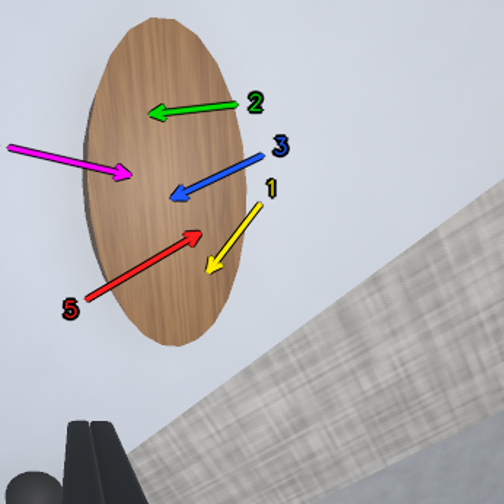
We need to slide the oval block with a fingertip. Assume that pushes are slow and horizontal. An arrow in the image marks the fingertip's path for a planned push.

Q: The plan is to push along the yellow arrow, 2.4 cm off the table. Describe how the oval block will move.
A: It slides, and turns clockwise by about 15° (seen from above).
